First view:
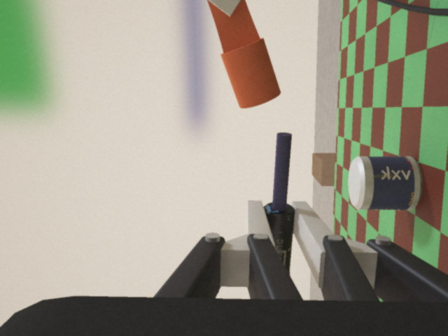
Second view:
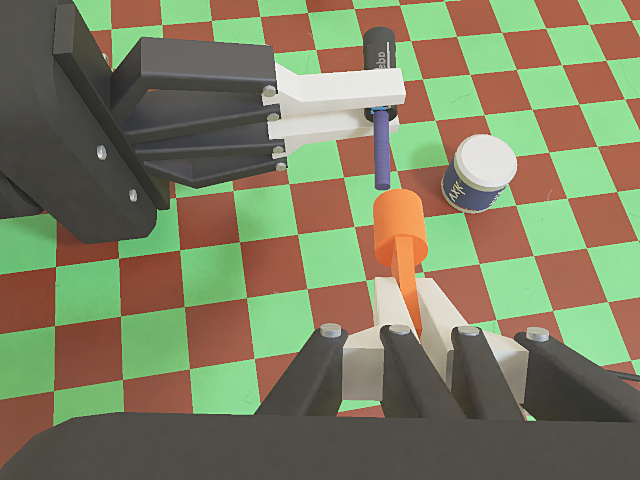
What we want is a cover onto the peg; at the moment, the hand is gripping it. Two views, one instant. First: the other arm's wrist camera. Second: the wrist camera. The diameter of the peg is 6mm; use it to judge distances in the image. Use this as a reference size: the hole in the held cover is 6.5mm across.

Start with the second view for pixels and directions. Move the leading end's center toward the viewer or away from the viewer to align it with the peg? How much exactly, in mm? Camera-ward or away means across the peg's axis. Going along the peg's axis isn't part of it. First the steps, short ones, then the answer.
The second view: leading end at (397, 206), peg at (382, 187)
The first view: leading end at (260, 100), peg at (284, 134)
Let g be the gap along the axis, d the offset away from the second view's camera, and s the offset to the right in the second view
s ≈ 5.0 mm
In the second view it looks 6.9 mm out along the axis: 0.89 g + 0.45 d - 0.01 s = 6.9
In the first view it looks -10.3 mm across the axis (right is positive): 0.96 d - 0.27 s = -10.3
Solving: g = 12.5 mm, d = -9.3 mm
Final answer: 9.3 mm away
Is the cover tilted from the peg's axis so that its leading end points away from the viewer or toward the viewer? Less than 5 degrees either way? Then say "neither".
away
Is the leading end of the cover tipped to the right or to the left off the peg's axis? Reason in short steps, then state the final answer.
Leading end at (397, 206)
30 mm back along its center line: (403, 272)
If it were straight, that would be at (400, 288)
The difference has a component of 3.1 px to the right
At about 3.14 px/mm, that's 3.1 / 3.14 = 1.0 mm
Its tail end leans asin(1.0 / 30) = 2° that way, so its leading end points to the left
Final answer: left
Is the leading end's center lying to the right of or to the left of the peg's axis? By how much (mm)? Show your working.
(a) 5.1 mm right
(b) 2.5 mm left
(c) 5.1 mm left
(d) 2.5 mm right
Leading end at (397, 206), peg at (382, 187)
Gap along the axis ≈ 12.5 mm
Pushed straight on, it lands at (396, 174)
Its miss has a component of 13.9 px to the right
Scale that way ≈ 2.75 px/mm
Offset = 13.9 / 2.75 = 5.1 mm
Final answer: a
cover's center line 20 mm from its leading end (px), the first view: (243, 50)
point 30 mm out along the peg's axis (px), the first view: (290, 54)
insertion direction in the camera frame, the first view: [-0.02, 0.94, 0.34]
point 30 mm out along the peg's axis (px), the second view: (384, 262)
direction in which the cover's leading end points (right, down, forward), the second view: [0.03, -0.73, 0.68]
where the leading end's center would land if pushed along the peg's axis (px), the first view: (258, 131)
